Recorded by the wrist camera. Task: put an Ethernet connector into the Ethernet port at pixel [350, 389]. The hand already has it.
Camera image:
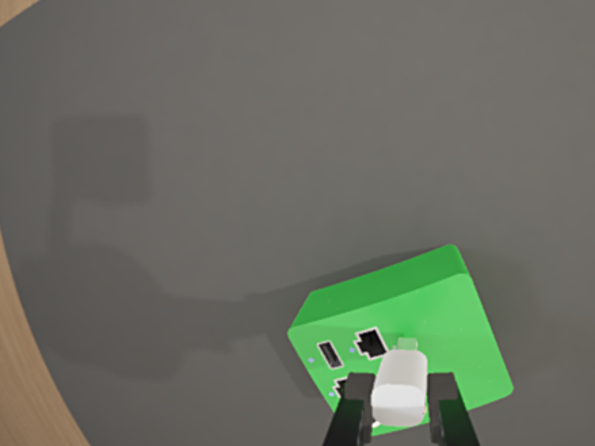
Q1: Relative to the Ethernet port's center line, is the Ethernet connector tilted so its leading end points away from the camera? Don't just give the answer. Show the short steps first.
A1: If it were straight, the Ethernet connector would be seen about 34° from end-on
It's seen about 24° from end-on
Its tail end leans 34 - 24 = 10° toward the camera, so its leading end points away from the camera
Answer: yes
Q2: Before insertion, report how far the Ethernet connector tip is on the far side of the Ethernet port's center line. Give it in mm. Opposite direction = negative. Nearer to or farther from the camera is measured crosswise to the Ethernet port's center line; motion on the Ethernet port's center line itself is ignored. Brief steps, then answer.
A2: Leading end at (407, 351), Ethernet port at (350, 389)
Gap along the axis ≈ 6.0 mm
Pushed straight in, it lands at (407, 343)
Its miss has a component of 52.3 px toward the camera
Scale that way ≈ 1.91 px/mm
Offset = 52.3 / 1.91 = 27.4 mm
Answer: -27.4
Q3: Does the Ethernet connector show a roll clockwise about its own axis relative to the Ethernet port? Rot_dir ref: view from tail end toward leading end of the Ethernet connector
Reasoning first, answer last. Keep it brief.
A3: Across its leading end, its midline runs from (395, 351) to (419, 351)
Matched to the Ethernet port, that would run from (396, 355) to (418, 348)
So it's rolled about 22° clockwise
Answer: yes
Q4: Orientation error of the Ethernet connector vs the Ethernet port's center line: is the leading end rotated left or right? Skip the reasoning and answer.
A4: right
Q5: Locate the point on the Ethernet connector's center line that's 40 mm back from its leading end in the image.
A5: (398, 406)
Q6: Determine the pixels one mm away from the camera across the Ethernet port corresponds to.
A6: 1.7
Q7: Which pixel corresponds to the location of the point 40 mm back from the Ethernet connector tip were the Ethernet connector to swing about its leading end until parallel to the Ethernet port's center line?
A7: (408, 424)
